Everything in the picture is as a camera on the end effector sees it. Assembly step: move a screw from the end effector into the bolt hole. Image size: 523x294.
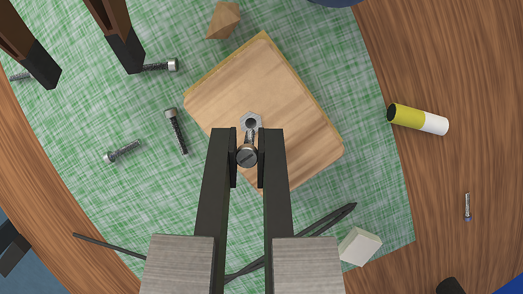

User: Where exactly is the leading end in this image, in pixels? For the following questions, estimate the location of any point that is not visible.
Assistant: [250, 132]
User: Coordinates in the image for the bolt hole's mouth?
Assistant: [250, 123]
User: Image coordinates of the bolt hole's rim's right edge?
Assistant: [256, 123]
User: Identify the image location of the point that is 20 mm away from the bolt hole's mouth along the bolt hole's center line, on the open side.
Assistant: [250, 134]
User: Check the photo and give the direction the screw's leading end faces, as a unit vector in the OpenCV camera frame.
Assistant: [0.02, -0.36, 0.93]
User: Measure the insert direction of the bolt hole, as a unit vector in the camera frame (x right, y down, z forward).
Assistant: [-0.02, -0.36, 0.93]
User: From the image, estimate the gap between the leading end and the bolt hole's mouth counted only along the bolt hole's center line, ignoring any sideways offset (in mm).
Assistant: 12.0
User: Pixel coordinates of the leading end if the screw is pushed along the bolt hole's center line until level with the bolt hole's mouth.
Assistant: [250, 125]
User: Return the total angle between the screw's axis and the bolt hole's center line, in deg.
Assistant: 2
